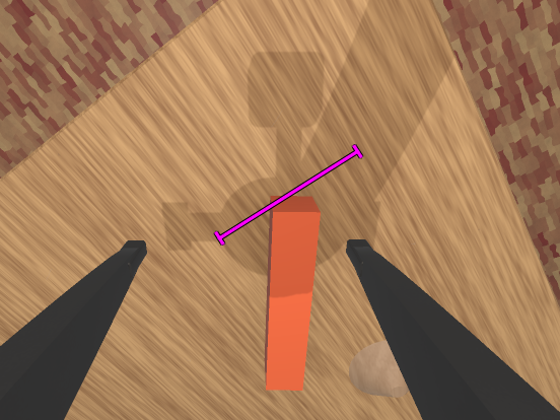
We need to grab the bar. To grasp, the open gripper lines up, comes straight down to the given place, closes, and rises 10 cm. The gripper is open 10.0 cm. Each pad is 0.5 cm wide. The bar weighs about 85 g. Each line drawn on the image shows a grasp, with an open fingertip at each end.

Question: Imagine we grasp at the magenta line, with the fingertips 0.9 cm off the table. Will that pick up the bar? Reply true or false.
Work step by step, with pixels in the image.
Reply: Open fingertips: (219, 238) and (357, 151)
Way in: clear.
The fingers overlap it by 1.5 cm from their tips.
They meet a corner or a slope.
That's too steep for friction to hold.
Answer: false
